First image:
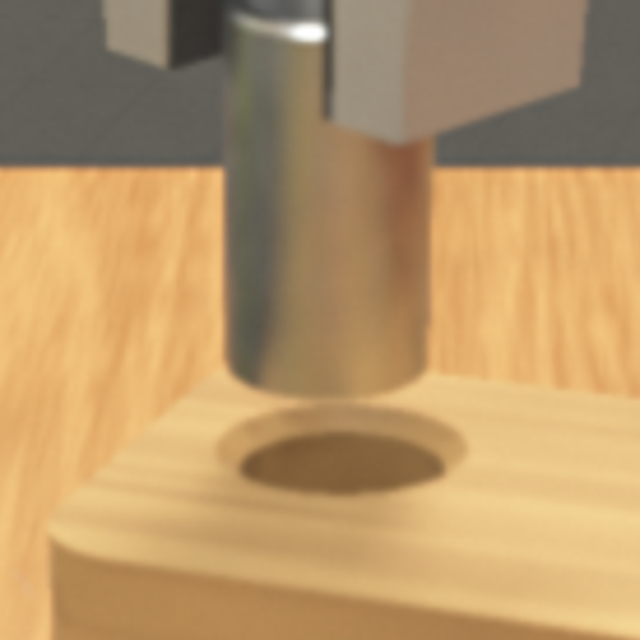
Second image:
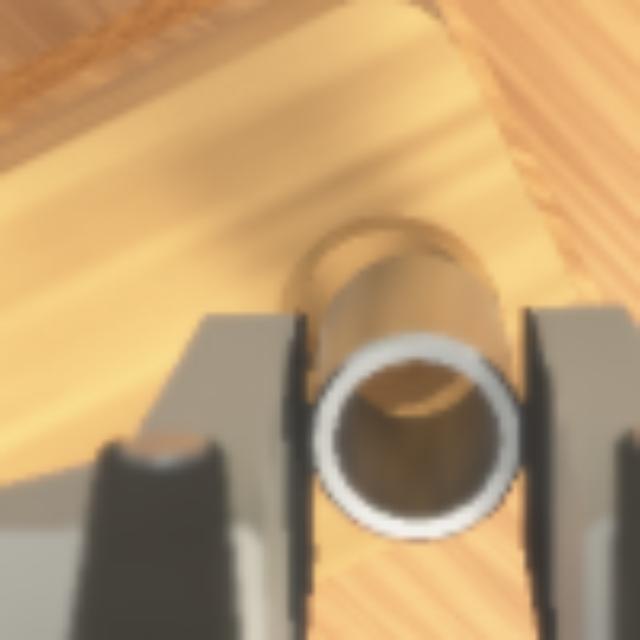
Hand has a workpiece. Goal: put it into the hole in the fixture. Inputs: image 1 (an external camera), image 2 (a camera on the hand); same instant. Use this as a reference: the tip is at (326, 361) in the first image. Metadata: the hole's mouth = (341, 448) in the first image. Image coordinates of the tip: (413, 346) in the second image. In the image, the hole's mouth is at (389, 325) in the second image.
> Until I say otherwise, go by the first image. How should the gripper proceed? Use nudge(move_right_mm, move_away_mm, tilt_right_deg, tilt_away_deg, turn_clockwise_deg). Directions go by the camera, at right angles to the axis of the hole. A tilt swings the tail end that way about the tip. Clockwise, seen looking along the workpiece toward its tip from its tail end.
nudge(1.1, -1.2, -1, 3, 0)
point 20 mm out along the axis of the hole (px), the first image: (341, 185)
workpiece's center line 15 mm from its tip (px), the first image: (328, 166)
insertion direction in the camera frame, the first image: [0.04, 0.93, 0.36]
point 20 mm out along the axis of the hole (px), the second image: (400, 394)
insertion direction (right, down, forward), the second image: [-0.04, -0.27, 0.96]
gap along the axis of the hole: 6.3 mm
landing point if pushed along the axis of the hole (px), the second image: (409, 326)
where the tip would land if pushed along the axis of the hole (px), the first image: (326, 441)
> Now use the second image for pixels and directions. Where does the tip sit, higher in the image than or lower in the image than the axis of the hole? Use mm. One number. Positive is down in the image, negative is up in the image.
0.0
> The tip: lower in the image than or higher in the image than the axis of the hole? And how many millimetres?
0.0 mm
